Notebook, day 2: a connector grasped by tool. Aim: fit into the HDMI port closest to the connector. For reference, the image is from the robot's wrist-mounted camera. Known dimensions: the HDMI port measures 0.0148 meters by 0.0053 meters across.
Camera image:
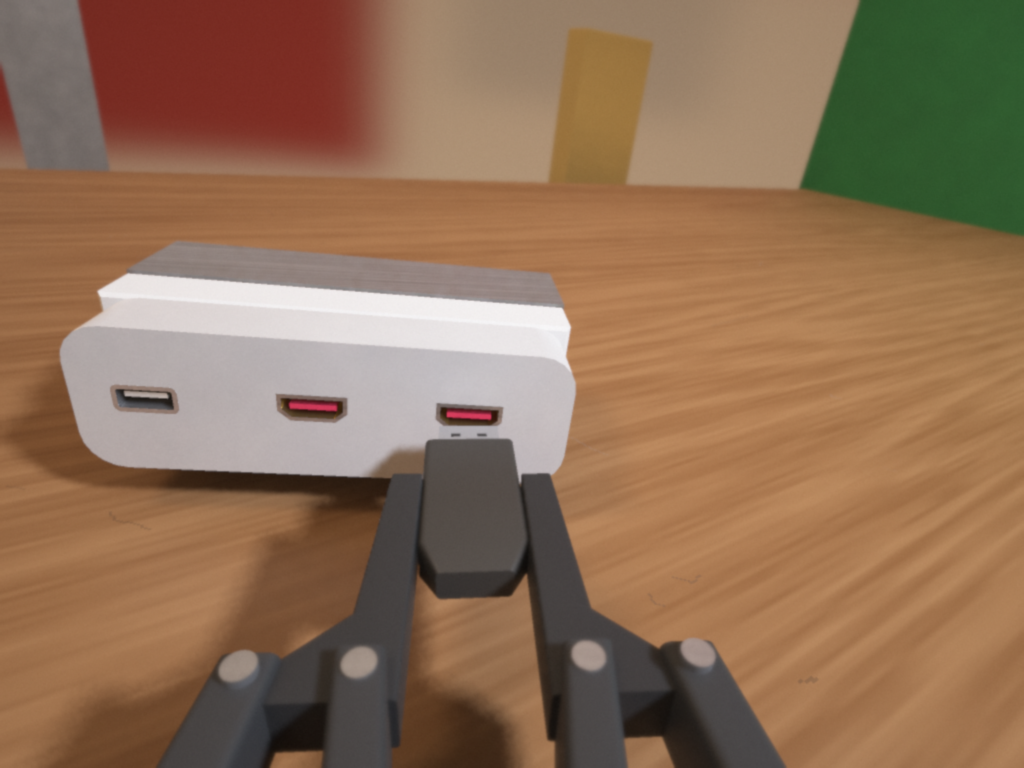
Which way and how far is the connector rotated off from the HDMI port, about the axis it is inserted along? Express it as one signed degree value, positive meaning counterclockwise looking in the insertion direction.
+4°
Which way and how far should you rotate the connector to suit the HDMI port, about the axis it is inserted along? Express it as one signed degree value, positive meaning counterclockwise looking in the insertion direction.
-4°
